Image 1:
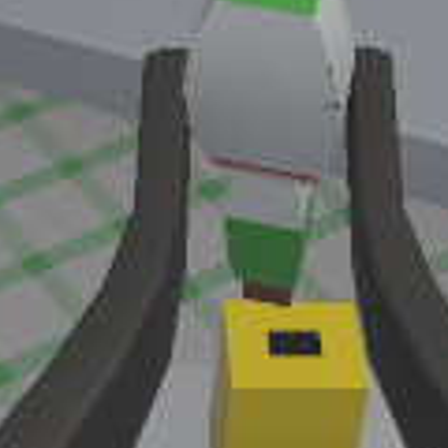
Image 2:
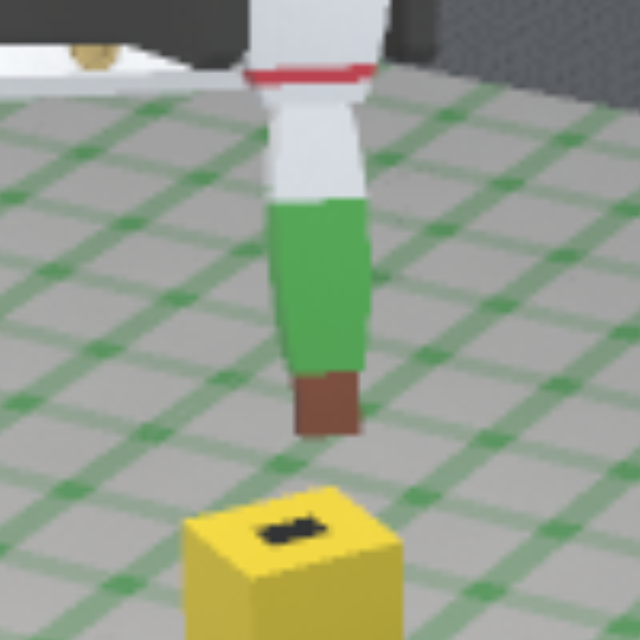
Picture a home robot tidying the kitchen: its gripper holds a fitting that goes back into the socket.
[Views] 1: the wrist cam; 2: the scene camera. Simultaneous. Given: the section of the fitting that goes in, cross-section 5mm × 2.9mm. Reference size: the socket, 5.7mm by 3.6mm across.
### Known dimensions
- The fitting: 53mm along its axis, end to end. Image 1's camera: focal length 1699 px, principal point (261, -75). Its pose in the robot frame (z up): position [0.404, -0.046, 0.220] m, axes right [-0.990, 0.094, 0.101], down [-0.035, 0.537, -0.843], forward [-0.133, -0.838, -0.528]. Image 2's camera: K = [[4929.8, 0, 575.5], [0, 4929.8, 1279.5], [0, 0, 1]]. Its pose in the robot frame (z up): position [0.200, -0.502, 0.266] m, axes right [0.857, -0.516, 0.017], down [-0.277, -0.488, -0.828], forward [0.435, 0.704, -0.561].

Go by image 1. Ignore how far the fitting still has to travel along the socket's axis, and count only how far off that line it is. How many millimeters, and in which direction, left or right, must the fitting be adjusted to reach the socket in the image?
3.4 mm, right
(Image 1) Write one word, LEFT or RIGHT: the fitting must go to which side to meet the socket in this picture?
RIGHT
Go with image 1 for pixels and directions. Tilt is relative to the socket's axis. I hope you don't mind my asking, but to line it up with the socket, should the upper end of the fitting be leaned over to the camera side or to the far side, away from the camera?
Far side
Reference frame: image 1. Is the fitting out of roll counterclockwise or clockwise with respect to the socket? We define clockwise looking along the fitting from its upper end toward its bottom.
clockwise
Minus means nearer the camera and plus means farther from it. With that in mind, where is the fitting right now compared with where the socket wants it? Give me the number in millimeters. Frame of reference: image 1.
-0.9 mm
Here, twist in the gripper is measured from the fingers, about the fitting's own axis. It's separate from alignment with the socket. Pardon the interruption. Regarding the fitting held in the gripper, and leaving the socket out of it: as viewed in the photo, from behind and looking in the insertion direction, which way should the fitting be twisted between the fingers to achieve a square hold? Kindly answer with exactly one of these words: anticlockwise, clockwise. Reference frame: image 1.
anticlockwise
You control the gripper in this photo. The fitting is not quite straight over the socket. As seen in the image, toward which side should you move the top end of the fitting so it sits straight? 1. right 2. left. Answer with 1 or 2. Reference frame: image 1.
1
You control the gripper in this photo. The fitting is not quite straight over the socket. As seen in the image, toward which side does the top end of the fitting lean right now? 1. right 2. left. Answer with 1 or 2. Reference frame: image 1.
2
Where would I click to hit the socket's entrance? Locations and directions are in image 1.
(294, 343)
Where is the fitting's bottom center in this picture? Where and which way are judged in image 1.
(269, 291)
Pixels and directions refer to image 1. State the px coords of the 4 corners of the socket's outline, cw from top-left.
(266, 330), (319, 330), (323, 356), (269, 356)
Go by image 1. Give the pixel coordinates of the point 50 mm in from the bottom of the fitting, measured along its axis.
(269, 9)
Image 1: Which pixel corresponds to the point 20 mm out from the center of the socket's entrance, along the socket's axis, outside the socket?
(317, 200)
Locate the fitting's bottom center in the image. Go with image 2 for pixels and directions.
(328, 435)
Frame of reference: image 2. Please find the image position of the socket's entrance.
(292, 531)
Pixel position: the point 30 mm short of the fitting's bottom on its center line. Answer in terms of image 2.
(308, 59)
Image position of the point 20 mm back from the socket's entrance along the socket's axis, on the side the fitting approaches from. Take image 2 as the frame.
(288, 304)
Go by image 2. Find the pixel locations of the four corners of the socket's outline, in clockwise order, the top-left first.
(251, 530), (311, 515), (333, 532), (272, 546)
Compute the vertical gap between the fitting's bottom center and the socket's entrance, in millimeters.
7.7 mm
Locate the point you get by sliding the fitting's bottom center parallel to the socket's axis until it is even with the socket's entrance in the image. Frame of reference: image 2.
(329, 521)
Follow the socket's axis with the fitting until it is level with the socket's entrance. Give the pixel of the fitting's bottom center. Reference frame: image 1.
(261, 344)
